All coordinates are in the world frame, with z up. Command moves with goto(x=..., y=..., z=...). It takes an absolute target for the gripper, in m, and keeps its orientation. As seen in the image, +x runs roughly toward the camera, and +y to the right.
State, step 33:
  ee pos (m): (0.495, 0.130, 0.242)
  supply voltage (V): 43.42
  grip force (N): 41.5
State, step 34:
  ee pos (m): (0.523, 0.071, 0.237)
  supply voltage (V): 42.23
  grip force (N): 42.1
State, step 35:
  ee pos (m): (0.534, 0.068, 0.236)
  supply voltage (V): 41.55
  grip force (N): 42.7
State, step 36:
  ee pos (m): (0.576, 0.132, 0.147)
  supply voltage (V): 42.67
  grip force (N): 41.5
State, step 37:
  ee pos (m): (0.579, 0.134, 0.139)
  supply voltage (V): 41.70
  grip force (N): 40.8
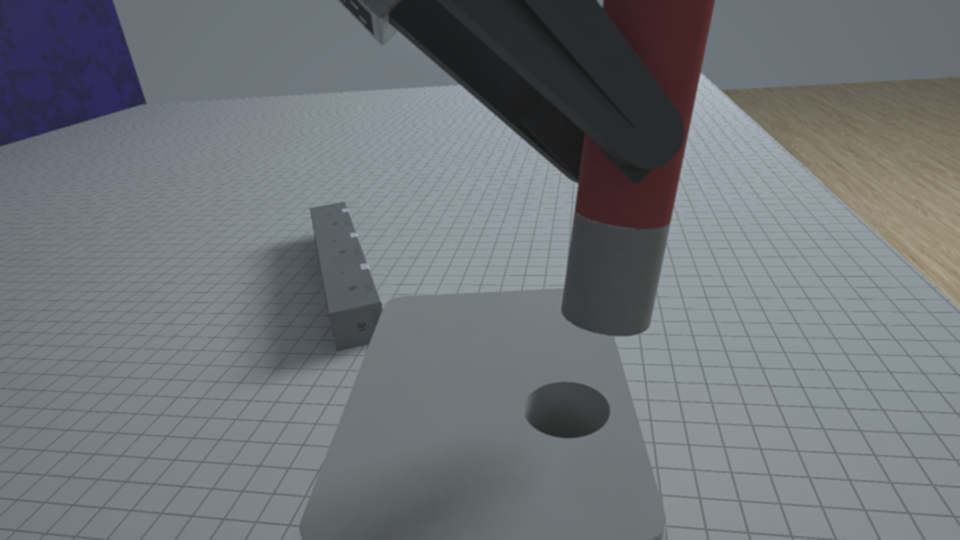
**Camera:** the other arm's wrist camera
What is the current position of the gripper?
(0.579, 0.134, 0.139)
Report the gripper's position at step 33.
(0.495, 0.130, 0.242)
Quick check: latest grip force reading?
40.8 N
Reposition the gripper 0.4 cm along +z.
goto(x=0.579, y=0.134, z=0.143)
